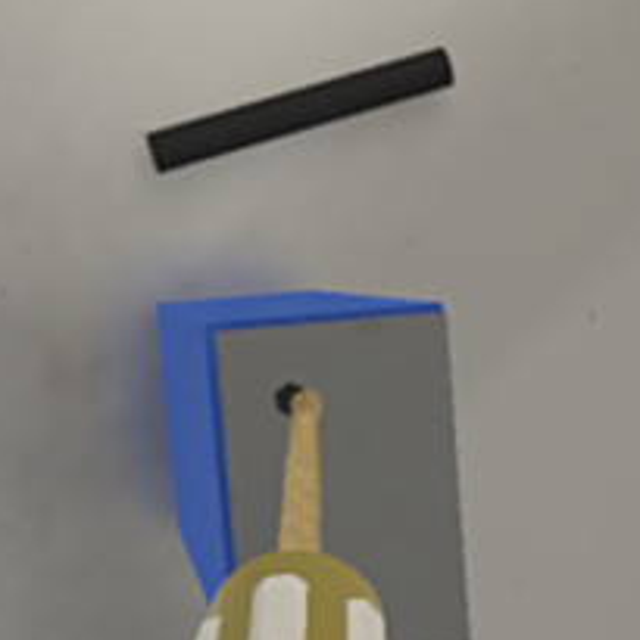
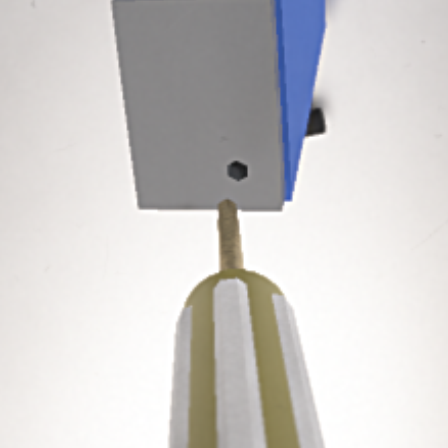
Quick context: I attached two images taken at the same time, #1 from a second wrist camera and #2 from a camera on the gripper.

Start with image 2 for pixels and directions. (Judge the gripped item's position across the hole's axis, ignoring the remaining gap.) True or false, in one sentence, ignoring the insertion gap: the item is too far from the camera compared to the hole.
True, it is too far from the camera.
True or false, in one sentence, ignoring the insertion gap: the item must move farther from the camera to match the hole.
False, it must not move farther from the camera.
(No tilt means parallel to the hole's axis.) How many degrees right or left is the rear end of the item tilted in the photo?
6° right.
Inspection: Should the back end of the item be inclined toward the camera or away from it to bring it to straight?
The back end should be inclined 17° away from the camera.
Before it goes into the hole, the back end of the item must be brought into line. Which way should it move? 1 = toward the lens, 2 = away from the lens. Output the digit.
2
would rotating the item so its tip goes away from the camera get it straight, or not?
no
